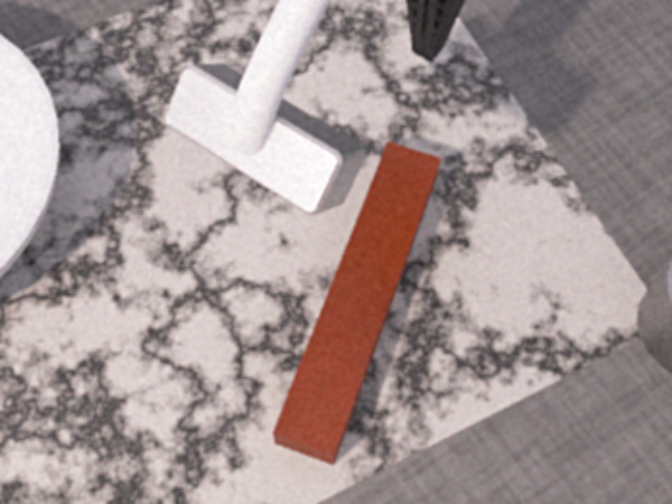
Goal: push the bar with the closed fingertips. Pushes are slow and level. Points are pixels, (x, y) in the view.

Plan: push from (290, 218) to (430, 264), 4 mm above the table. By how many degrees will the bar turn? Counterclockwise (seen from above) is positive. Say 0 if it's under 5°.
-33
